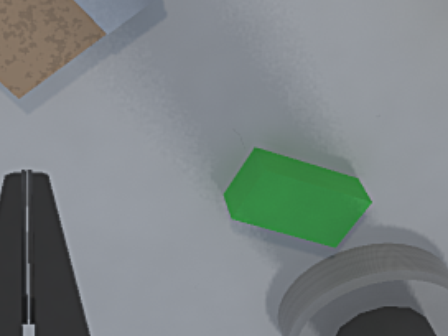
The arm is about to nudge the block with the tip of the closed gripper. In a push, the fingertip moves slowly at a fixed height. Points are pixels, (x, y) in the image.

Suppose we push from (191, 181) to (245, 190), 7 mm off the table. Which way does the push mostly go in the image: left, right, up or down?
right

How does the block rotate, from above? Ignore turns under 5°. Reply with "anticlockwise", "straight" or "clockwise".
straight
